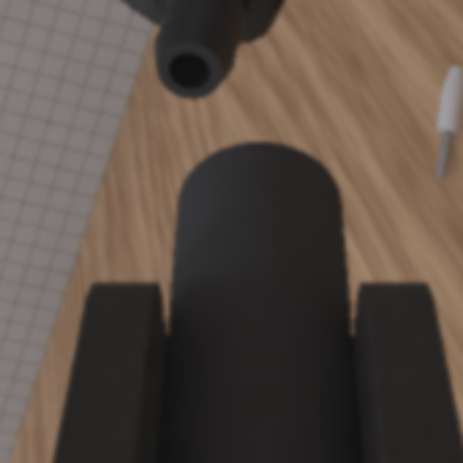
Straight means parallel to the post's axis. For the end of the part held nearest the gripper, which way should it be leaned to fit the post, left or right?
left
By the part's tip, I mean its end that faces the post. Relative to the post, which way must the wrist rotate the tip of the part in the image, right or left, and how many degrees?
Right, 6.2 degrees
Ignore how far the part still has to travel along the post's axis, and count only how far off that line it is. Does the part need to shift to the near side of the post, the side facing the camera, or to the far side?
far
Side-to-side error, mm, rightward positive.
8.8 mm
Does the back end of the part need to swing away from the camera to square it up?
Yes
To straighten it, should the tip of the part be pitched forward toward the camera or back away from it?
The tip should be pitched forward toward the camera.
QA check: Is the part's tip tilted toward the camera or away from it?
The tip is tilted 1.8° away from the camera.
